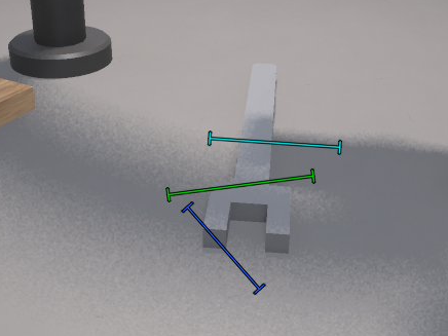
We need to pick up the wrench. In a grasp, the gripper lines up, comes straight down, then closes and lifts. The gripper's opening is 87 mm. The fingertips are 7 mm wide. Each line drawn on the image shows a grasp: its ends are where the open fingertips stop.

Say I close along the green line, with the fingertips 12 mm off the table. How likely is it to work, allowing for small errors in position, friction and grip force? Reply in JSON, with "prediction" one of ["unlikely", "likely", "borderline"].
{"prediction": "unlikely"}
